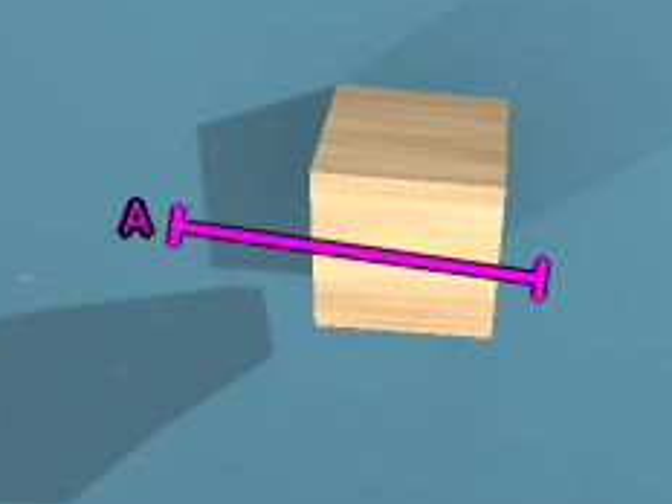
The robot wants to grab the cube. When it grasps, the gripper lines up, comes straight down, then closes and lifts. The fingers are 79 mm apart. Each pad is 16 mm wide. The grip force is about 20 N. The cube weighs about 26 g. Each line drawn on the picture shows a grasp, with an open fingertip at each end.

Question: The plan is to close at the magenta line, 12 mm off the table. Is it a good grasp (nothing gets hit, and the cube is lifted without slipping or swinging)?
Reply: Yes
